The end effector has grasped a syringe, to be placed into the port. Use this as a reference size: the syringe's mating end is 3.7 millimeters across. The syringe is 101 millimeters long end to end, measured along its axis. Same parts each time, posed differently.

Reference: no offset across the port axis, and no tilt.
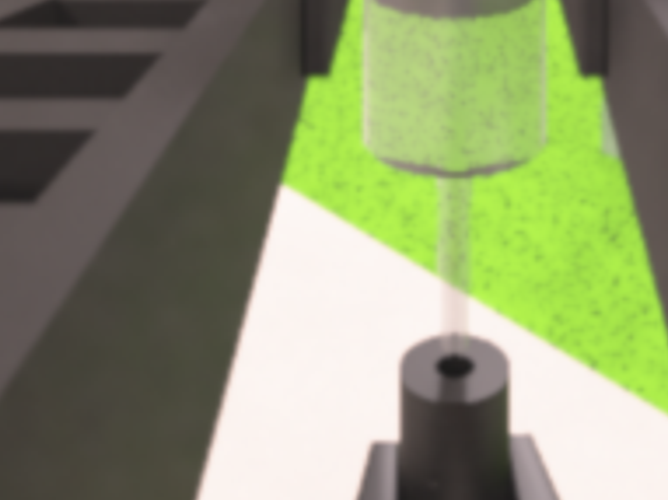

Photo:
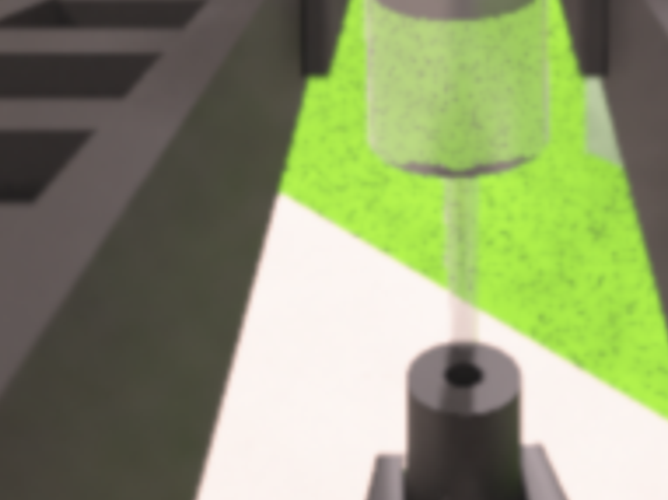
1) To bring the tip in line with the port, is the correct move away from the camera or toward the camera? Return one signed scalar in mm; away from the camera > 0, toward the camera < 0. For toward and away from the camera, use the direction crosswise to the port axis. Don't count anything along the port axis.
-5.9
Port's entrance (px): (464, 375)

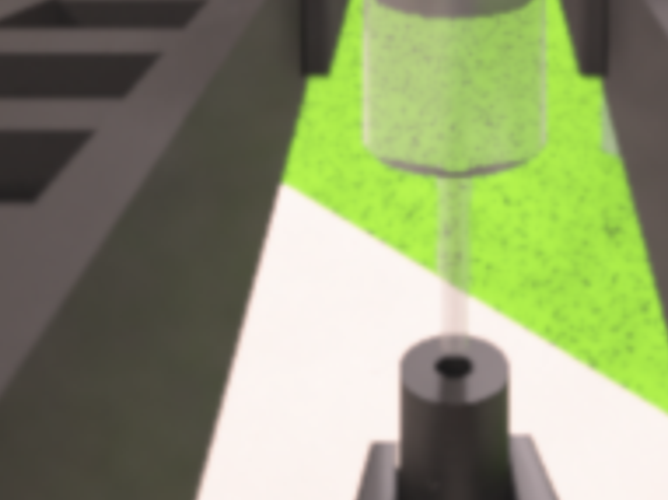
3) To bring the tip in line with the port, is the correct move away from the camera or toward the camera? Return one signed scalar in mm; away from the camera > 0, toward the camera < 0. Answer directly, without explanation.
-0.1
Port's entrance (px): (454, 366)

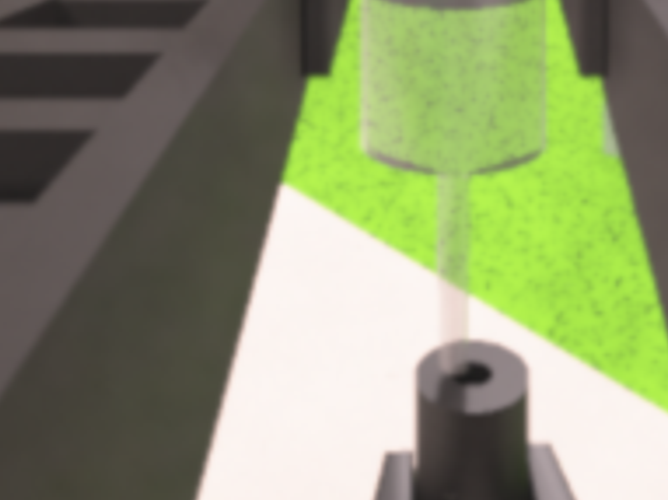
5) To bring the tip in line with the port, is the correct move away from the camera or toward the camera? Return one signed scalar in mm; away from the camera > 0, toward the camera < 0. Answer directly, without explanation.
0.3
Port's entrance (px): (472, 373)

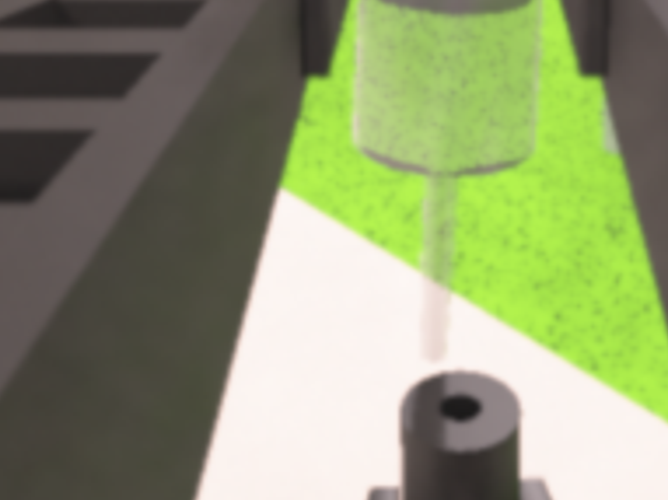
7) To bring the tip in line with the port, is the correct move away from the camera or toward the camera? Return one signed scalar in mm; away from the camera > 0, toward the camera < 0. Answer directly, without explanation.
-8.3
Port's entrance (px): (460, 407)

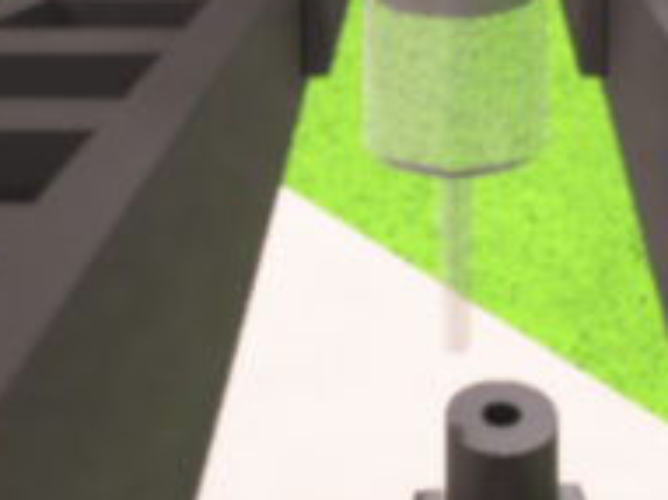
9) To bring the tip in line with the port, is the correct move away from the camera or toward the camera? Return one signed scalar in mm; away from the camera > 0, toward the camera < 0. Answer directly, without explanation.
-3.0
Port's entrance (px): (501, 414)

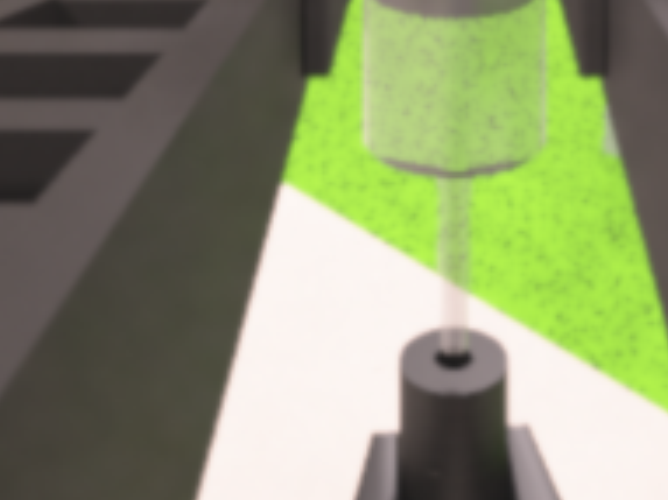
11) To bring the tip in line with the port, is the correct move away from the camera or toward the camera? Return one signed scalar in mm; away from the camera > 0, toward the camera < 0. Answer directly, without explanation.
3.2
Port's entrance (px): (453, 358)

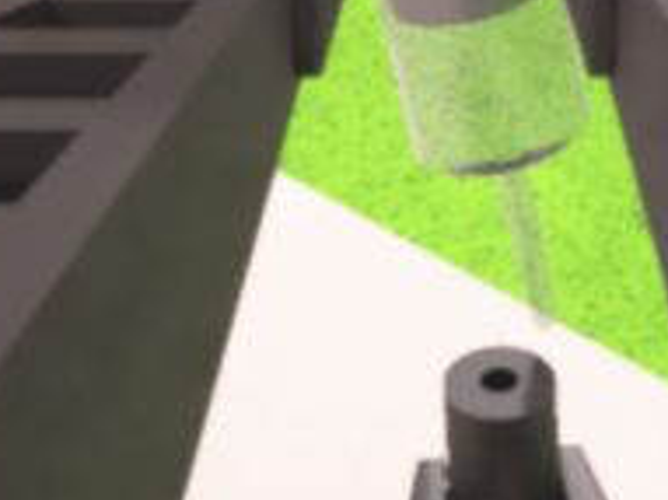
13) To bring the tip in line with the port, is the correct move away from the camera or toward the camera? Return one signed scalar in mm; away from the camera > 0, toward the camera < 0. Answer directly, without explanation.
-6.1
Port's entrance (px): (499, 380)
